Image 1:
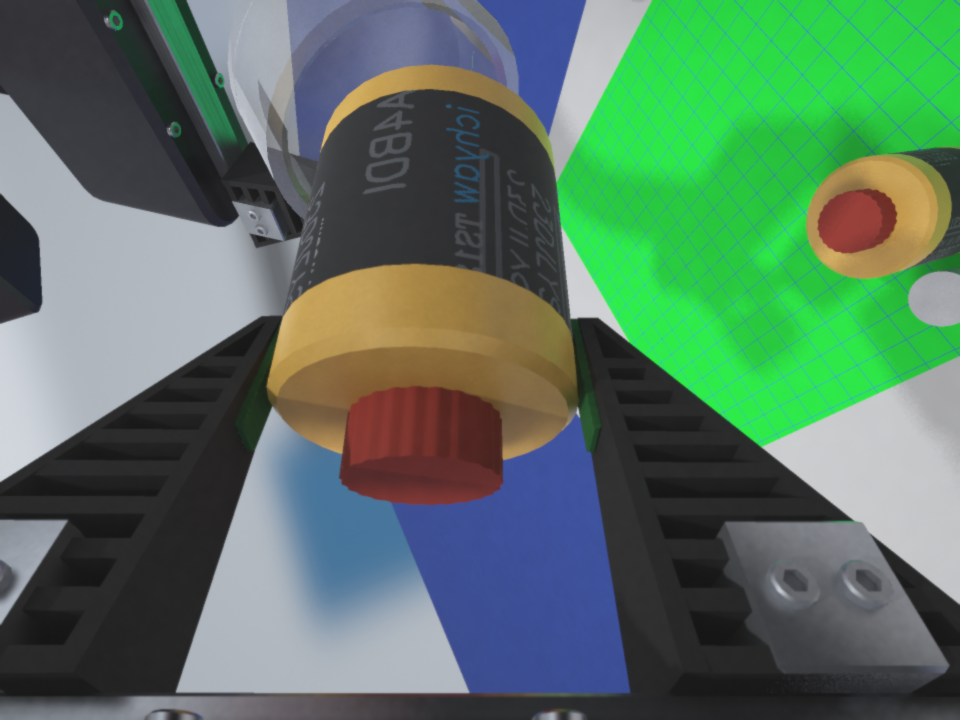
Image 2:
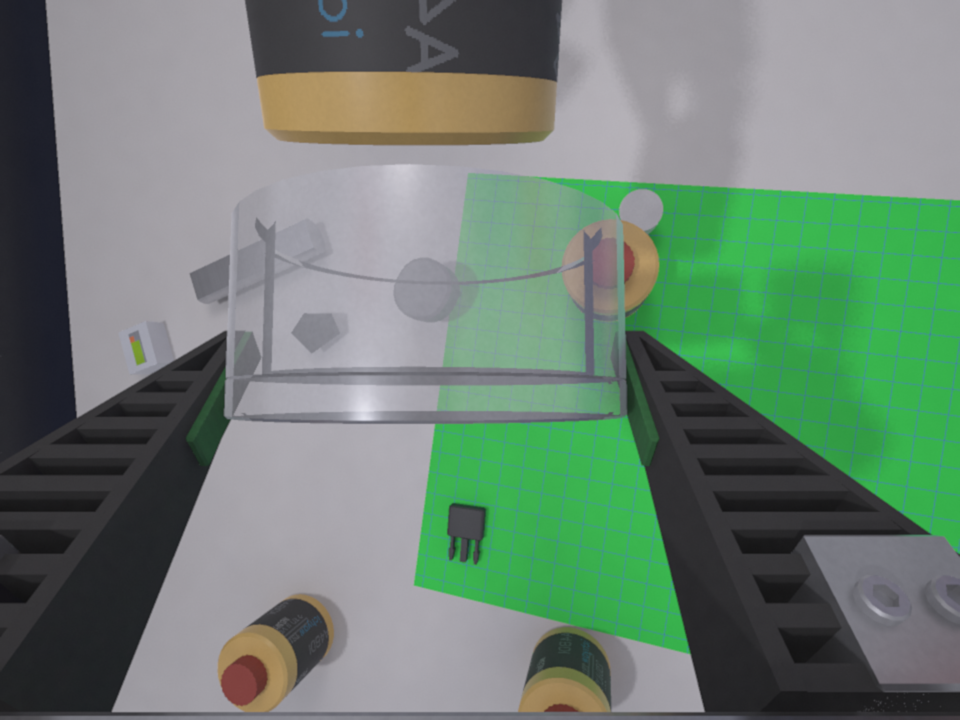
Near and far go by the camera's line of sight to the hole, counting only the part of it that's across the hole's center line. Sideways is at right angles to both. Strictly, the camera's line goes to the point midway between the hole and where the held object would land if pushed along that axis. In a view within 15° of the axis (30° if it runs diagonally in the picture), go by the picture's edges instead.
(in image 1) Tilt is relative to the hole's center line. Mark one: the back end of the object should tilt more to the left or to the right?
right

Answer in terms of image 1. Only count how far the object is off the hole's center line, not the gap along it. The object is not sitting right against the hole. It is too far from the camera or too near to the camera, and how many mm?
Too near to the camera, by 3.8 mm.

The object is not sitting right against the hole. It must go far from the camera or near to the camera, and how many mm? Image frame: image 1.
Far from the camera, by 3.8 mm.
